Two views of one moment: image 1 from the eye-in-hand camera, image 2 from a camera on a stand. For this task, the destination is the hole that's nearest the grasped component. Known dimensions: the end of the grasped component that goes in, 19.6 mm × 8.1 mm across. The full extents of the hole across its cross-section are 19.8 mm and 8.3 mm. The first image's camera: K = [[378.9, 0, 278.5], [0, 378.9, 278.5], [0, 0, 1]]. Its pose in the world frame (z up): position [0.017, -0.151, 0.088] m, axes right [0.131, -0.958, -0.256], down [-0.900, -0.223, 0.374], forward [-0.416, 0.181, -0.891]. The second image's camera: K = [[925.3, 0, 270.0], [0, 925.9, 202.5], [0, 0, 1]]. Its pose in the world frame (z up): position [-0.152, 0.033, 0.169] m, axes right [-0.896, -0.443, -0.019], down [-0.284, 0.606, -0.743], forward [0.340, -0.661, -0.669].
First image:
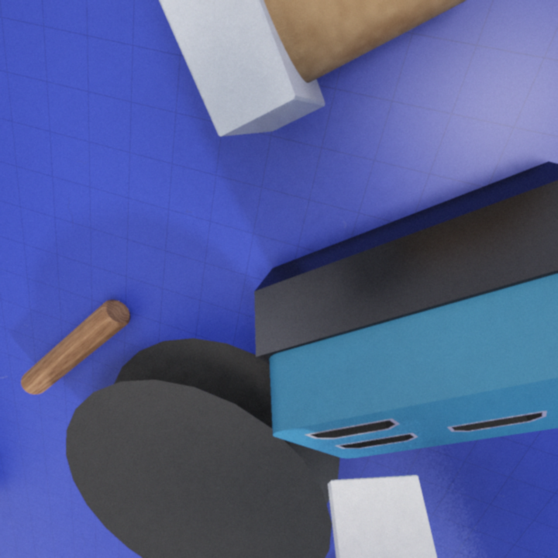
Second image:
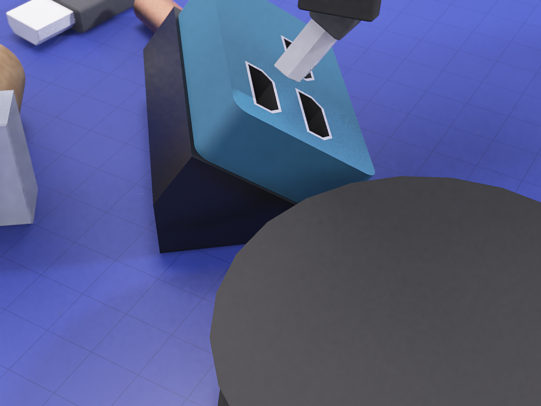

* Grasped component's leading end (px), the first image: (370, 479)
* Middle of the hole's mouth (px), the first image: (353, 430)
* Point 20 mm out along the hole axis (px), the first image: (369, 530)
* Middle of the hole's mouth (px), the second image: (263, 89)
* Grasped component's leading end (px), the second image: (294, 66)
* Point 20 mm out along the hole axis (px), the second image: (306, 37)
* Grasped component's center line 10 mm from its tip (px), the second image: (316, 40)
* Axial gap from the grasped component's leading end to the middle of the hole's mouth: 0.0103 m
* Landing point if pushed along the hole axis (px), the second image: (273, 92)
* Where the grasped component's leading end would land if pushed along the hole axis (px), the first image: (362, 432)
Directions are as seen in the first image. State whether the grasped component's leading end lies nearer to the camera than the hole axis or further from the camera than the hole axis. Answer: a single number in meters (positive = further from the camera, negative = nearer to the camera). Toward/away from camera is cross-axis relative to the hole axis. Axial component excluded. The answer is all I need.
0.0031
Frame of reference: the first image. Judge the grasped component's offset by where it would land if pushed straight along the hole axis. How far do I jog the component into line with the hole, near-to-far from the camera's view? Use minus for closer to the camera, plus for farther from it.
-3.1 mm
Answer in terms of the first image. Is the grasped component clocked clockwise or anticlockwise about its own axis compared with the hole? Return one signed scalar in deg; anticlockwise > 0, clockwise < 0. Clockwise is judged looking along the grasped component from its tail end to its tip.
-32
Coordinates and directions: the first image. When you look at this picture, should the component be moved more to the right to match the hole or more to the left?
left
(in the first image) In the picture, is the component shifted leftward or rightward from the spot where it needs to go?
It's shifted rightward.
